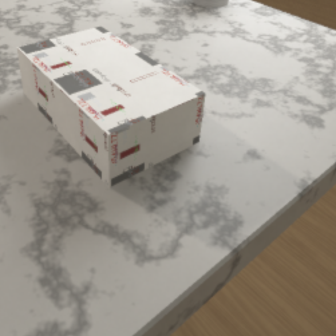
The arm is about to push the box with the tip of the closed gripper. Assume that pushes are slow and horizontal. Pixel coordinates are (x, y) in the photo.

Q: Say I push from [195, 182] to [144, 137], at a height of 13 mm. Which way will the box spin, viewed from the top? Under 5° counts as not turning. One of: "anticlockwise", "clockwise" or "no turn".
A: no turn
